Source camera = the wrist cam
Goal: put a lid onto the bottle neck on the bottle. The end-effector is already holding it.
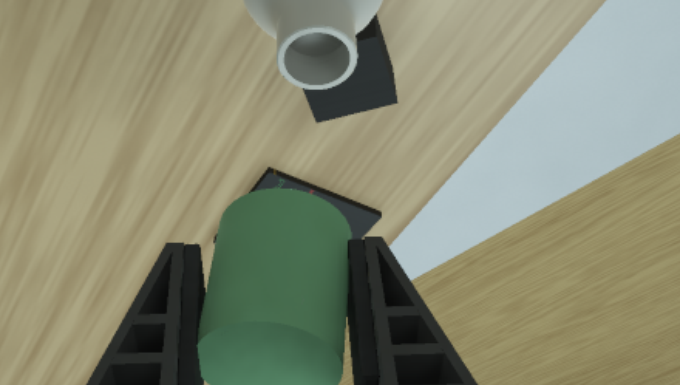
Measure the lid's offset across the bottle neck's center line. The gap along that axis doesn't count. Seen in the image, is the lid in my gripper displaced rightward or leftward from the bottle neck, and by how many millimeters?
Leftward, 6.3 mm
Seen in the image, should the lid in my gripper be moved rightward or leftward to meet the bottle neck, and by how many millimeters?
Rightward, 6.3 mm
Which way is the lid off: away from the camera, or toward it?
away
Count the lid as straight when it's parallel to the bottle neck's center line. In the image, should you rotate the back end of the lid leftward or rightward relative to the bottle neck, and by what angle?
Rightward, 6°
